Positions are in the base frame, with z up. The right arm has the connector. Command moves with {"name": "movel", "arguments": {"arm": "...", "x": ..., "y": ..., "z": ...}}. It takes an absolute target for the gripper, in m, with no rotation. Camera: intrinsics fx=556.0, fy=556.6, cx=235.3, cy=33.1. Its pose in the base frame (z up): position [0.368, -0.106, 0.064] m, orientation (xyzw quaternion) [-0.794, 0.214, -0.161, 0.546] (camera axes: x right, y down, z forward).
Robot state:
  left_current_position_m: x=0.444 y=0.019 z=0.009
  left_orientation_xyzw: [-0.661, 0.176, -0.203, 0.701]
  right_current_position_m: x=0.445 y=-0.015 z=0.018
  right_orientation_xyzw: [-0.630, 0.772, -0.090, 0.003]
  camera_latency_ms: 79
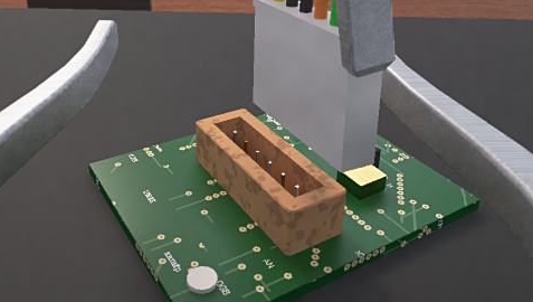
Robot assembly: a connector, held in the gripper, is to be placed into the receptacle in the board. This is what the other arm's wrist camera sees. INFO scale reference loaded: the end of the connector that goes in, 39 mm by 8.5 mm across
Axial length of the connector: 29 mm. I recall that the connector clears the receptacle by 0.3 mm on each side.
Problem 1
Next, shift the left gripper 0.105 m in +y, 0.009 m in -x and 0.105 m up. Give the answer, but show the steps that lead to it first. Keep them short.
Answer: Now at x=0.444 y=0.019 z=0.009
Move by x=-0.009 y=0.105 z=0.105
x: 0.444 - 0.009 = 0.435
y: 0.019 + 0.105 = 0.124
z: 0.009 + 0.105 = 0.114
Answer: {"name": "movel", "arguments": {"arm": "left", "x": 0.435, "y": 0.124, "z": 0.114}}
